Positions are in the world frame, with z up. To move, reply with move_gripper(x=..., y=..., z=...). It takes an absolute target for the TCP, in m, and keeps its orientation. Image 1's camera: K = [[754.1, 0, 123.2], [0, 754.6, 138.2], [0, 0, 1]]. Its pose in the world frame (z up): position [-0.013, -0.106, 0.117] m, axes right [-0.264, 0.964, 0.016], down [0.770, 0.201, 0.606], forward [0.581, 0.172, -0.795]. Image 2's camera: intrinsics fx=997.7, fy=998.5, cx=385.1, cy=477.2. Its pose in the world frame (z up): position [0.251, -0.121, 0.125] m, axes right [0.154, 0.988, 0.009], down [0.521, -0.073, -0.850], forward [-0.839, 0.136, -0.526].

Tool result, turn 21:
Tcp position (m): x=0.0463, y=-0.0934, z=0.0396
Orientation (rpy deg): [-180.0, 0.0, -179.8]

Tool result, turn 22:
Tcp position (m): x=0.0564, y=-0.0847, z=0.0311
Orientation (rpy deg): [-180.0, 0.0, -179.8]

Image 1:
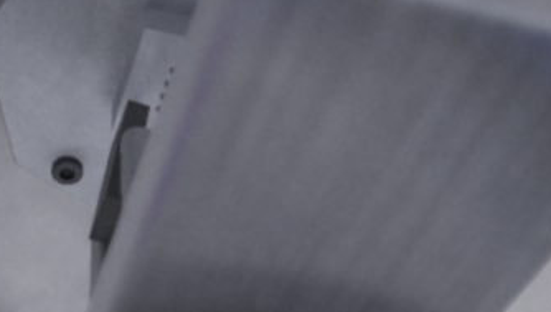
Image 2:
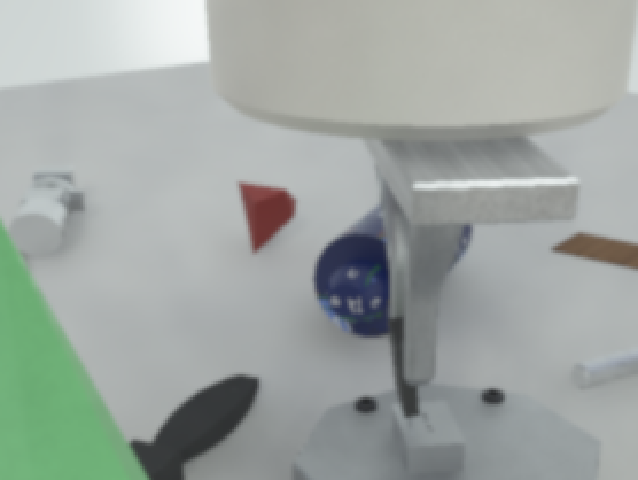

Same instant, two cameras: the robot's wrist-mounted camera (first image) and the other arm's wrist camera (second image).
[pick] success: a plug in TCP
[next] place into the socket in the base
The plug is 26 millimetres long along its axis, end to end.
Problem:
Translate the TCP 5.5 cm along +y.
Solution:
move_gripper(x=0.0564, y=-0.0297, z=0.0311)
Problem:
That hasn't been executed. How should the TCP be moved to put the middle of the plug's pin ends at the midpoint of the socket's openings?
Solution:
move_gripper(x=0.0543, y=-0.0801, z=0.0299)
